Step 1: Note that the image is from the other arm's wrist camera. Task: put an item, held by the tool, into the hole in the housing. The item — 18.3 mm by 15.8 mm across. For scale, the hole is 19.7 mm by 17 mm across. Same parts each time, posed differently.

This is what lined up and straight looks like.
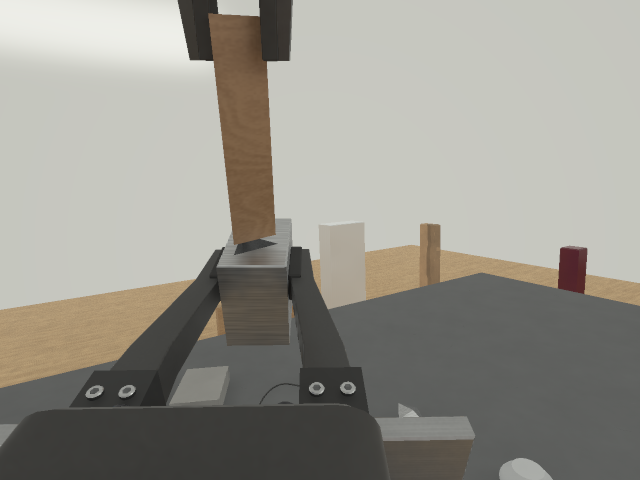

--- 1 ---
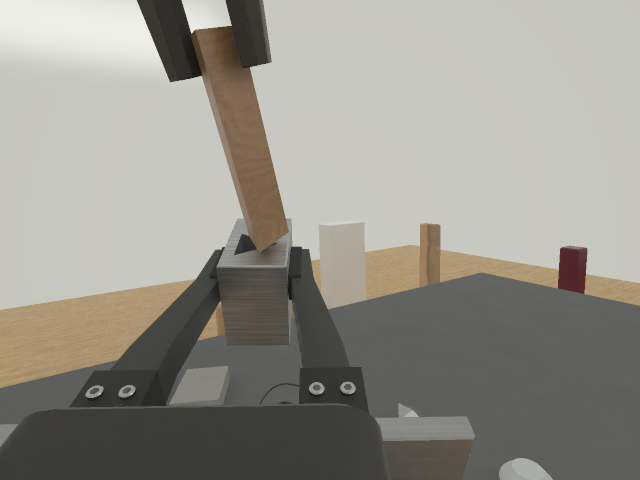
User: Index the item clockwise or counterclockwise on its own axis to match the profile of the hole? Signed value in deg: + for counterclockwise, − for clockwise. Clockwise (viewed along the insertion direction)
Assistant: -21
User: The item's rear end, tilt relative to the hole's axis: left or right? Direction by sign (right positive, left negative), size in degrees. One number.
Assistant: -10
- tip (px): [265, 239]
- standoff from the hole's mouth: 1.6 mm

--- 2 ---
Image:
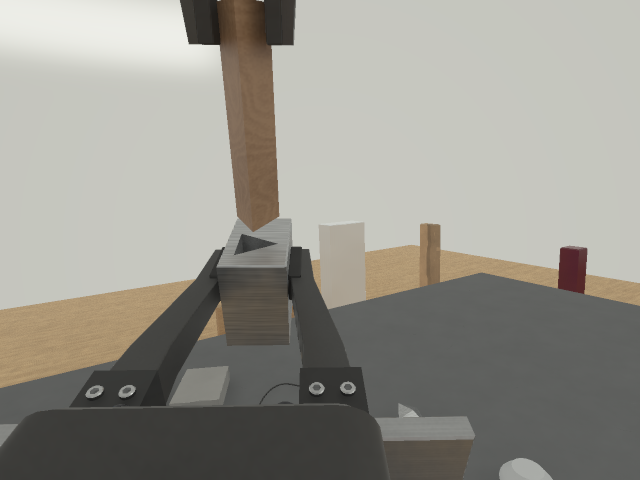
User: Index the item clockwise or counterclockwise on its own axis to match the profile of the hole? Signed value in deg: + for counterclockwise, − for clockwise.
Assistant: -30
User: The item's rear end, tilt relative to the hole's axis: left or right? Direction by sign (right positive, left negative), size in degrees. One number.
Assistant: 0
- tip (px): [256, 221]
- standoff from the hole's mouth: 8.9 mm

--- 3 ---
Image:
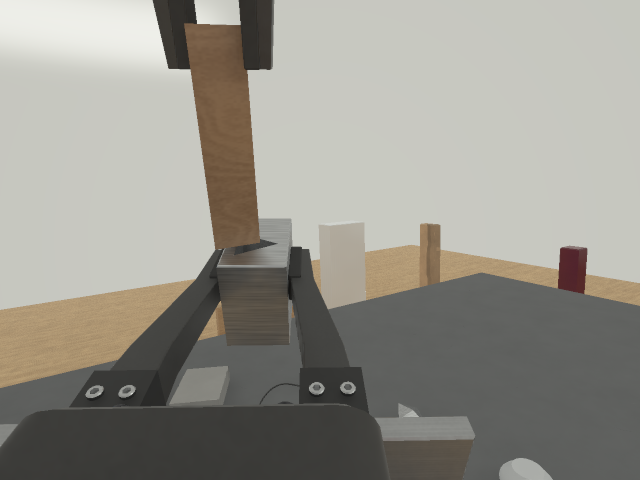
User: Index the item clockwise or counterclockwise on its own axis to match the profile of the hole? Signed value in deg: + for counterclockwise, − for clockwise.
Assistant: +11
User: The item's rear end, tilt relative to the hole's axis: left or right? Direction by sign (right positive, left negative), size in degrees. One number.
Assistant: 0
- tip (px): [236, 240]
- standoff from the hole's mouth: 1.7 mm

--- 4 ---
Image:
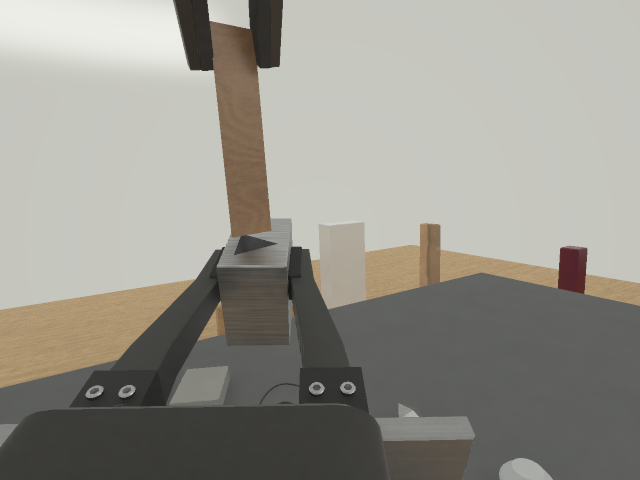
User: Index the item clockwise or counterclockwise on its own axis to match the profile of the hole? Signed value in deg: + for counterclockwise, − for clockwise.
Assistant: -8
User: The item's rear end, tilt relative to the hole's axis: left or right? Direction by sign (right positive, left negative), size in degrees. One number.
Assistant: 0
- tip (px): [246, 232]
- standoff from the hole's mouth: 4.7 mm

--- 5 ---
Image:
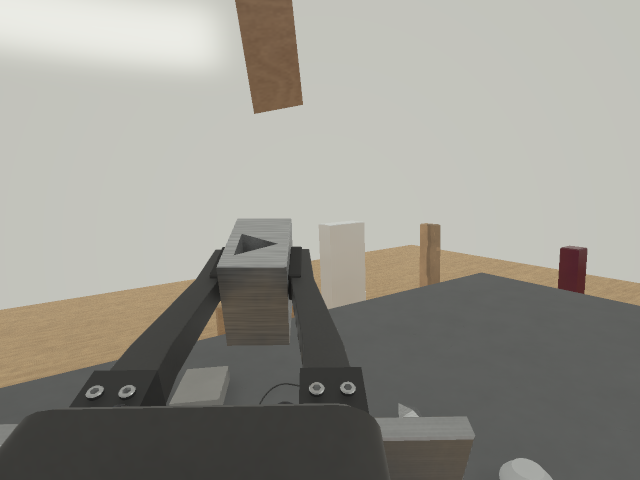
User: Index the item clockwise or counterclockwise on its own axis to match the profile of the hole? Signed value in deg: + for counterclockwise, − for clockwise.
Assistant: 0
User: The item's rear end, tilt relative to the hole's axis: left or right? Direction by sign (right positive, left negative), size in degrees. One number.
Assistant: -6
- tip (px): [272, 107]
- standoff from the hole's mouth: 55.5 mm

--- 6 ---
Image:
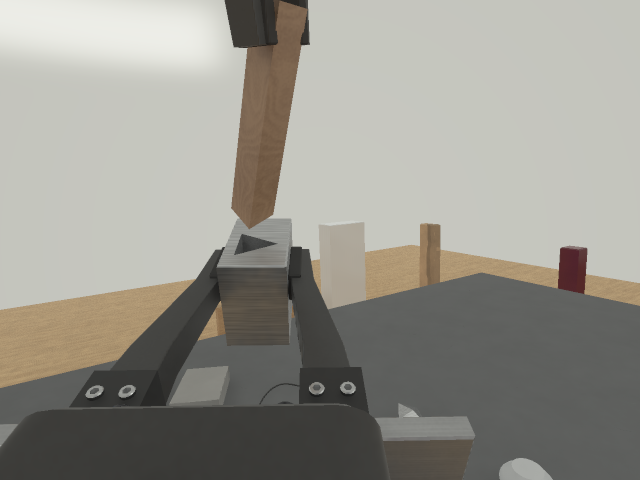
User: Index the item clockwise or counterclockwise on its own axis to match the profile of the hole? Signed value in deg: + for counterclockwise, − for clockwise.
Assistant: -33
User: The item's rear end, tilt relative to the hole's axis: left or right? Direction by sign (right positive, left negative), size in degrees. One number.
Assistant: +11
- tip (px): [251, 217]
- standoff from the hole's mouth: 10.2 mm

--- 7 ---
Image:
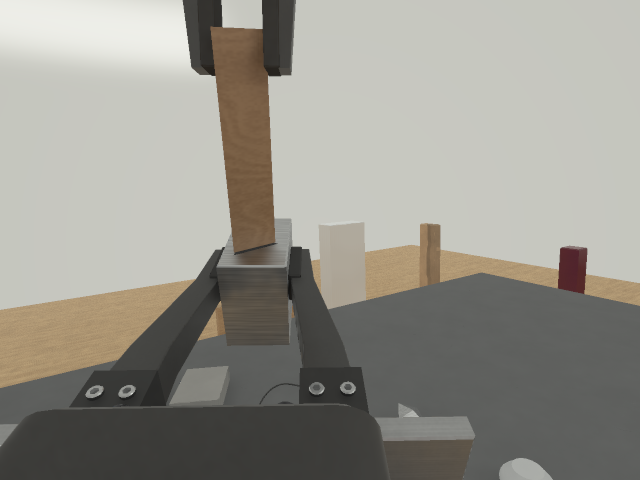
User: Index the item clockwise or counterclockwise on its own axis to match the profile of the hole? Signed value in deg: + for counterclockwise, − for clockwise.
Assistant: 0
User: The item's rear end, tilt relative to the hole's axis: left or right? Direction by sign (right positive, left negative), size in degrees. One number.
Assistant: 0
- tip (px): [250, 242]
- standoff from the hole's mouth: 0.8 mm
